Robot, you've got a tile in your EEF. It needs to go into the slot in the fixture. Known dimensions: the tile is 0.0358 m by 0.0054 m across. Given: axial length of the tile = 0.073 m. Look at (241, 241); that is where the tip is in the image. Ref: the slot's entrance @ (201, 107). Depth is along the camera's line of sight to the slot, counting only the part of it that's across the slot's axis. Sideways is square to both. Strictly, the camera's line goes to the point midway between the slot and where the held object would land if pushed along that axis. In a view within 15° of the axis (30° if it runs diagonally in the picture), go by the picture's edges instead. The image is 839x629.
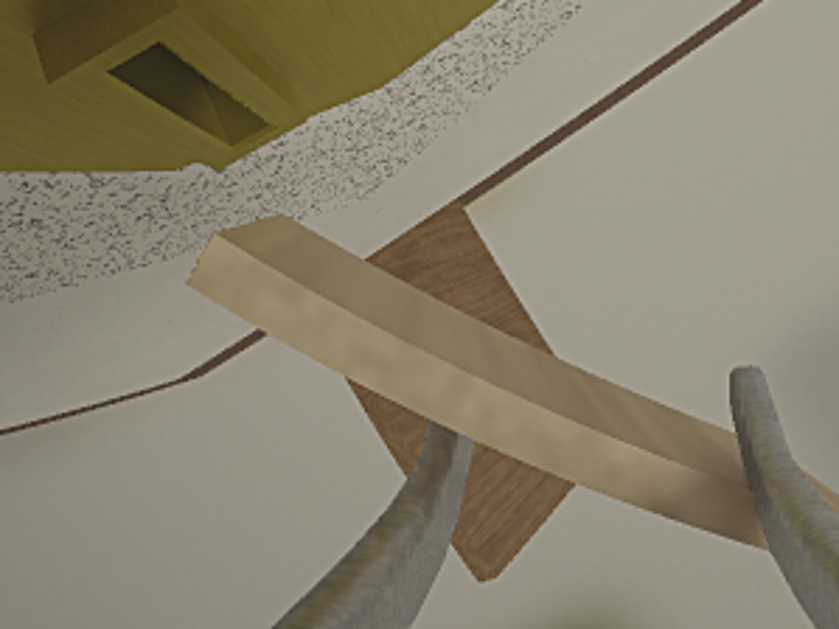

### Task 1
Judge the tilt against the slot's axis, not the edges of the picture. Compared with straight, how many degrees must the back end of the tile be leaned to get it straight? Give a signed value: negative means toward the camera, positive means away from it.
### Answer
-3°
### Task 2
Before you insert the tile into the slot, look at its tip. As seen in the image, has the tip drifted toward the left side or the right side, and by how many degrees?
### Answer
The left side, 34 degrees
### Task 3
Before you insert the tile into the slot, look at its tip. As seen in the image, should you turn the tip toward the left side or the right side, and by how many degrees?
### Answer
The right side, 34 degrees
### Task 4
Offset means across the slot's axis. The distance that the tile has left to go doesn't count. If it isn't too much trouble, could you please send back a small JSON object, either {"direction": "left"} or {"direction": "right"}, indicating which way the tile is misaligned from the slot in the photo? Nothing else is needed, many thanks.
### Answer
{"direction": "left"}
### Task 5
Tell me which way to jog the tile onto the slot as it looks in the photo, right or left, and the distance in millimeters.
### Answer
Right, 2 millimeters
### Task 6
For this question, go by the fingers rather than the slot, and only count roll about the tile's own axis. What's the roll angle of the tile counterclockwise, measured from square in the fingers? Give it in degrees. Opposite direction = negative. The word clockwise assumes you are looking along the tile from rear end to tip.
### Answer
-23
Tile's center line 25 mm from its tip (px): (447, 355)
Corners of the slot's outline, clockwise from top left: (105, 76), (158, 45), (272, 129), (233, 151)
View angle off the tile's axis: 82°
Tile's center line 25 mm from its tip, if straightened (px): (357, 451)
